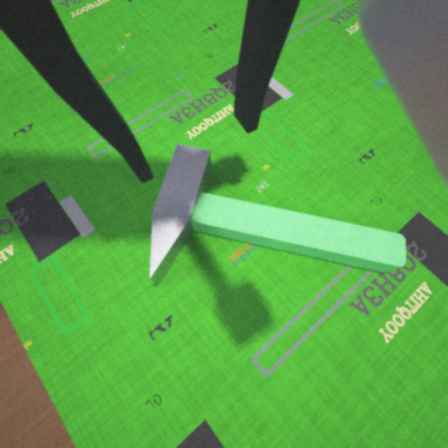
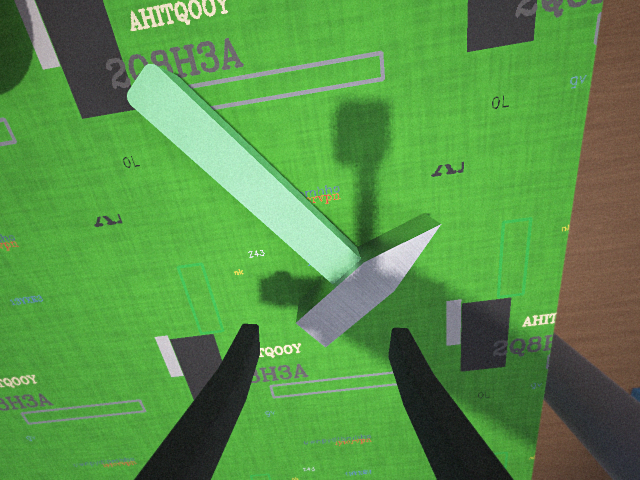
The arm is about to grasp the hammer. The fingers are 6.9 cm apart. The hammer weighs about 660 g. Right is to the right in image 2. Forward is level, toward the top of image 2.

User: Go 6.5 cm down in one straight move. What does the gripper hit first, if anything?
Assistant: The hammer
